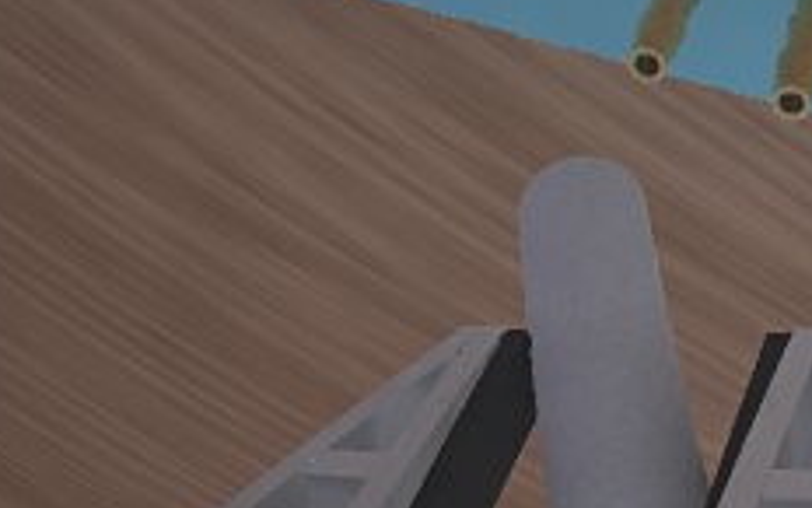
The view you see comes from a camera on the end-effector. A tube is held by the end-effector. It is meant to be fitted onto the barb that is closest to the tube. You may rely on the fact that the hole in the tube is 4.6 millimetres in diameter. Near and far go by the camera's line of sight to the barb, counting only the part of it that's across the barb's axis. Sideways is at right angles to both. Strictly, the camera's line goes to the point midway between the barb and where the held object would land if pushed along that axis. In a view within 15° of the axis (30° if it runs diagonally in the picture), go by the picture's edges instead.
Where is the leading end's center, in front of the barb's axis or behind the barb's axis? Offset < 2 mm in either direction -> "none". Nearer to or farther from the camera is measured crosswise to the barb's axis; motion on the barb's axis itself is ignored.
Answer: none

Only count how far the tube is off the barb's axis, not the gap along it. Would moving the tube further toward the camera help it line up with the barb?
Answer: Yes

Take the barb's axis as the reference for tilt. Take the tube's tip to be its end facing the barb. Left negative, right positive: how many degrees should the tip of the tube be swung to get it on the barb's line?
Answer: 17°

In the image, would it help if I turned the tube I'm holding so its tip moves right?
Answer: Yes
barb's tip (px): (646, 65)
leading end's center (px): (582, 209)
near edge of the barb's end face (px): (653, 49)
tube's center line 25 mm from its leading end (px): (624, 473)
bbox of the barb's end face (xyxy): [626, 47, 666, 82]
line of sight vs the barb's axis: 38 deg
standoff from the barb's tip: 15.6 mm
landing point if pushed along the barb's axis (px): (634, 77)
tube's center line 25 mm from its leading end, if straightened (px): (483, 497)
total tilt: 21 deg
